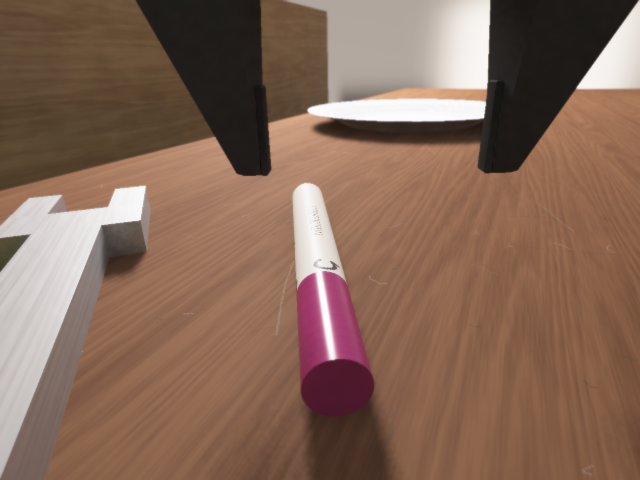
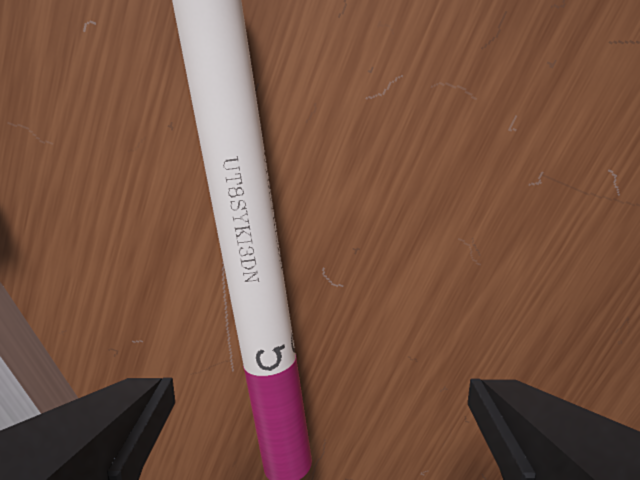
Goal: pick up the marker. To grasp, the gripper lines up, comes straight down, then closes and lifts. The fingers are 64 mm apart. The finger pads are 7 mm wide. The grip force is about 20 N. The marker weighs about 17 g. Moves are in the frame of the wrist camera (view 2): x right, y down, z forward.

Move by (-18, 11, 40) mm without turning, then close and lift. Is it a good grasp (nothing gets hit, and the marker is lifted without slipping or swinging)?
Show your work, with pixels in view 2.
Open fingertips: (162, 379) and (367, 379)
Their height above the table: 8 mm
Way in: clear.
The fingers overlap it by 8 mm from their tips.
Width at the pads: 16 mm
Once gripped, the pads press on it about 5° from head-on.
Weight: about 17 g
Center of mass: (254, 270), 37 mm horizontally from the middle of where it's gripped
The pads can hold that.
Answer: Yes.

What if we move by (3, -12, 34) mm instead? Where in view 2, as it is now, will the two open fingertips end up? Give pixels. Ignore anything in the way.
(225, 310) and (438, 310)

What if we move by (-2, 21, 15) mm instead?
(186, 452) and (438, 453)
